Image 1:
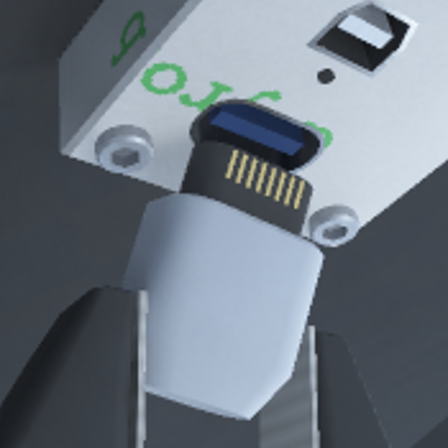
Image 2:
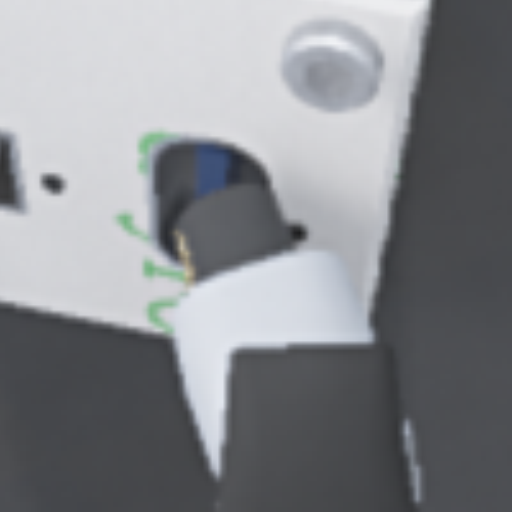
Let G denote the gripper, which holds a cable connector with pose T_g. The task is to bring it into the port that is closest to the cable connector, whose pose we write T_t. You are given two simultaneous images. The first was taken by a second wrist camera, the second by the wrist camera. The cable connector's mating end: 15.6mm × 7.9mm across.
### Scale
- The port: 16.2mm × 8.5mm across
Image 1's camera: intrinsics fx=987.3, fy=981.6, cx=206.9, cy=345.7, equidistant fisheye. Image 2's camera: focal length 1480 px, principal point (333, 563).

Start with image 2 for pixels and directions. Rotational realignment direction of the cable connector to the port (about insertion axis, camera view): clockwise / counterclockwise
clockwise

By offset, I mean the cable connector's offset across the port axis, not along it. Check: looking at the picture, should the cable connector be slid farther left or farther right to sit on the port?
Farther left

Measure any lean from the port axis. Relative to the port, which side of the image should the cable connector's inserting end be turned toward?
Right

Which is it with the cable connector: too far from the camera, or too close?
Too close to the camera, 0.9 mm.

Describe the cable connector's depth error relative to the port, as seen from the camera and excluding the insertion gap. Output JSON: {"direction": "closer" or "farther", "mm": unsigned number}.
{"direction": "closer", "mm": 0.9}

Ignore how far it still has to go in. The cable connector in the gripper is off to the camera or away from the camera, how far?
To the camera, 0.9 mm.
